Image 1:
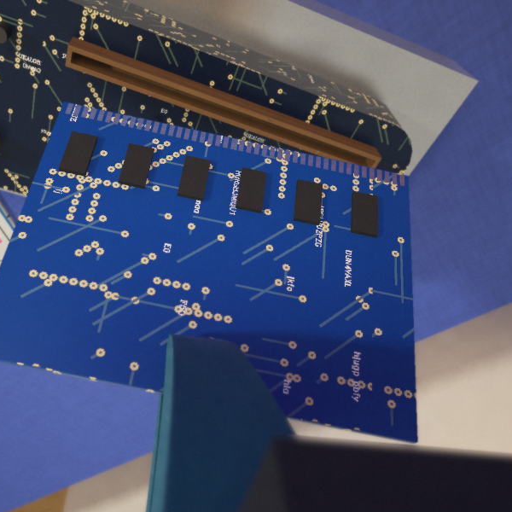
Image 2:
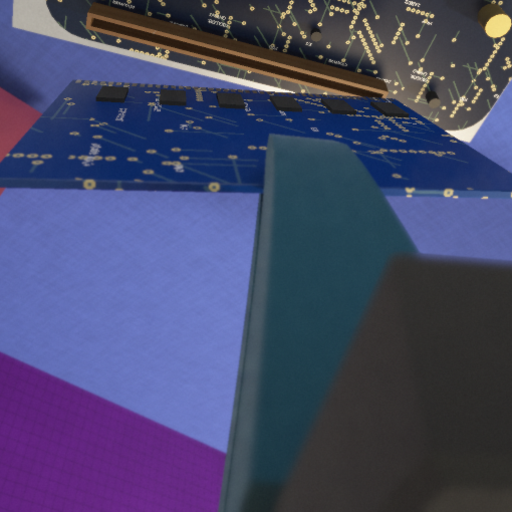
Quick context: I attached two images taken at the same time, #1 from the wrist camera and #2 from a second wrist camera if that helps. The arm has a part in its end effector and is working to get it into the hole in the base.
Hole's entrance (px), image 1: (233, 114)
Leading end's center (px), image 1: (237, 140)
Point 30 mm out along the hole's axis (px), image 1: (239, 165)
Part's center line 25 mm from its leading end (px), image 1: (224, 219)
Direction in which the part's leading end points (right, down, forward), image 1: [0.17, -0.90, 0.41]
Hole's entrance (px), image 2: (245, 62)
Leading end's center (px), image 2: (243, 92)
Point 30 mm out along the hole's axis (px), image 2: (243, 120)
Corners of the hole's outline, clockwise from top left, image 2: (95, 18), (380, 93), (376, 100), (94, 27)
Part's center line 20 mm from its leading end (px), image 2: (252, 110)
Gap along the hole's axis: 16.7 mm
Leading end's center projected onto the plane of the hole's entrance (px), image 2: (244, 62)
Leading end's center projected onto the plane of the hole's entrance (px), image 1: (233, 114)
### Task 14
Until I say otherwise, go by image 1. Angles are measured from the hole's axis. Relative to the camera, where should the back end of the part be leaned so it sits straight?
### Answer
Toward the camera
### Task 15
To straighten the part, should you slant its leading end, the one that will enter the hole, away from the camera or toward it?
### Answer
away
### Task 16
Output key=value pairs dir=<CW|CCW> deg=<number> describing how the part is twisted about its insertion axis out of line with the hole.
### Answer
dir=CCW deg=10
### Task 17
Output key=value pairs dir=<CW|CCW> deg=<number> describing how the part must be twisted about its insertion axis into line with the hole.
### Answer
dir=CW deg=10
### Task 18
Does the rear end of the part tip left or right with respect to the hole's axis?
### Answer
Left
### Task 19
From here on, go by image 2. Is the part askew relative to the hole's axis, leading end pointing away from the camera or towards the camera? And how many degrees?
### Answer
20° away
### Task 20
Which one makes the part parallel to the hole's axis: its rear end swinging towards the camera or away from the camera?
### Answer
Away
